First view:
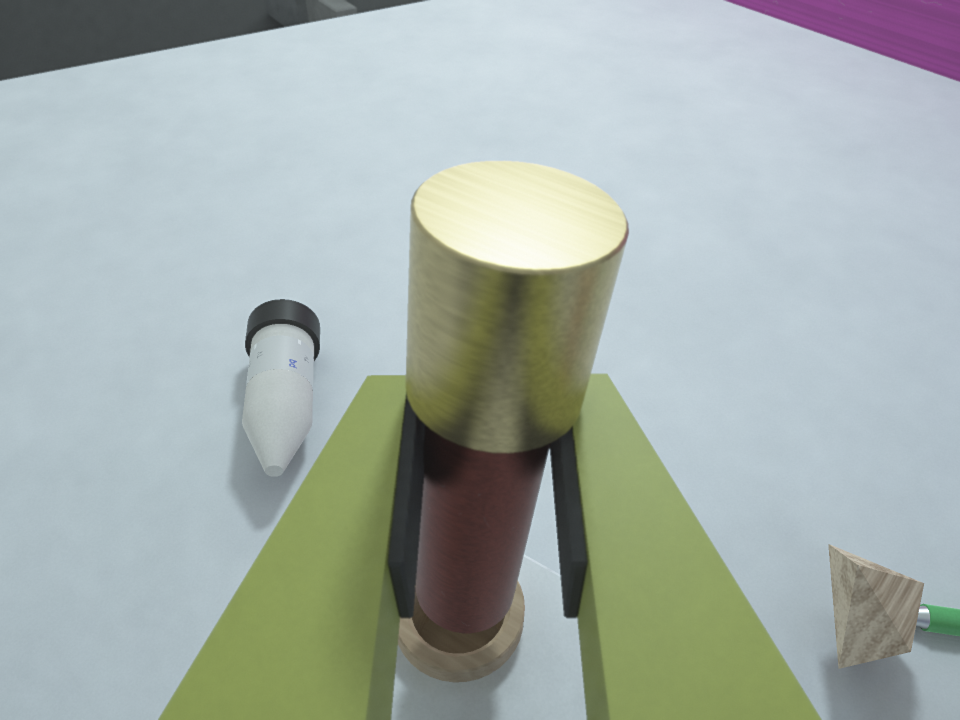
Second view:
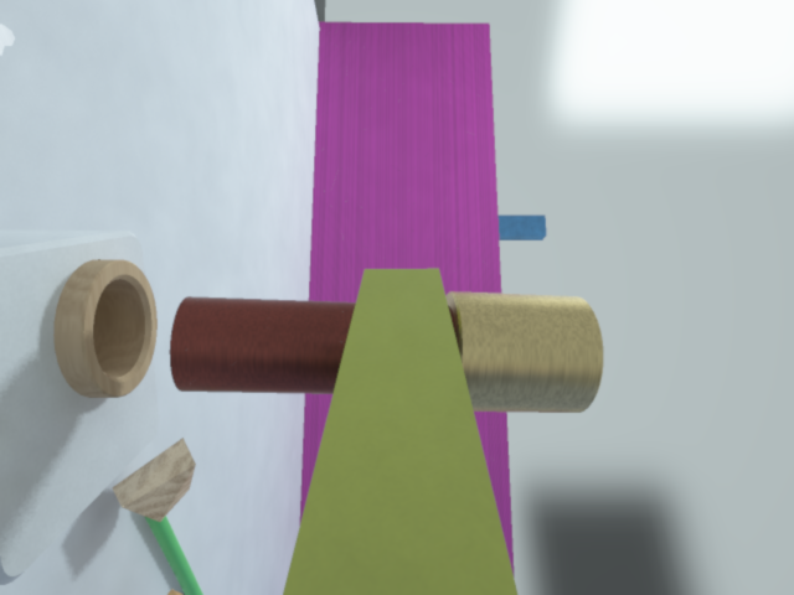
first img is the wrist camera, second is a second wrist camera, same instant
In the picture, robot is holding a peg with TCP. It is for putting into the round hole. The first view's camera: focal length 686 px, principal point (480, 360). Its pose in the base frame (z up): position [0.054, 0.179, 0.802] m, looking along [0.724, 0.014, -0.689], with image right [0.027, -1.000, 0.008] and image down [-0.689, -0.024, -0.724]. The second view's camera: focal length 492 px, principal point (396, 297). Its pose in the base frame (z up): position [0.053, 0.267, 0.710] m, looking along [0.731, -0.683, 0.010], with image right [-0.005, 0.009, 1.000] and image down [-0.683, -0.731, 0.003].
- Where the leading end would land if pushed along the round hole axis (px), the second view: (123, 343)

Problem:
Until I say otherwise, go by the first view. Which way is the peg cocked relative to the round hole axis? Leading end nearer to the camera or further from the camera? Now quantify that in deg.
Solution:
2.0 deg nearer
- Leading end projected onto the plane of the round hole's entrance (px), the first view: (465, 616)
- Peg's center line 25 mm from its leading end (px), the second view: (298, 346)

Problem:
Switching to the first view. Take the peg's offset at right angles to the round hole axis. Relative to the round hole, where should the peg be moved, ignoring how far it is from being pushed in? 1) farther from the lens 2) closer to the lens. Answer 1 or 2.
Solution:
1

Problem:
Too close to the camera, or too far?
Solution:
Too close.
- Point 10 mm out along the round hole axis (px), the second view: (169, 328)

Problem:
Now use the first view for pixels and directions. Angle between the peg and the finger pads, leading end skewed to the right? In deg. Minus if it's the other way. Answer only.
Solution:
-6.2
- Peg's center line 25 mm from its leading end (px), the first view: (475, 517)
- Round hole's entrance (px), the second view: (125, 328)
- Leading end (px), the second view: (186, 343)
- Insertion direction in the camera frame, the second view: [-1.00, 0.00, -0.01]
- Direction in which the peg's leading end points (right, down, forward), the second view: [-0.99, -0.04, -0.10]
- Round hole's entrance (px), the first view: (458, 604)

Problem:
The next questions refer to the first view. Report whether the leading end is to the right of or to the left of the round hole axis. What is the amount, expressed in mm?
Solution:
1.6 mm right

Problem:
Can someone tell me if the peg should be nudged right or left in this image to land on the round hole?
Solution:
It should be nudged left.

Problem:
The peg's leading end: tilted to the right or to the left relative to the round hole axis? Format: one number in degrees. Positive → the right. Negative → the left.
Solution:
-4.9

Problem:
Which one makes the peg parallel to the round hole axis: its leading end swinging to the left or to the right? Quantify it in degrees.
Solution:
4.9 deg right
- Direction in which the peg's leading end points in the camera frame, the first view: [-0.09, 0.75, 0.66]
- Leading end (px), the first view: (465, 585)
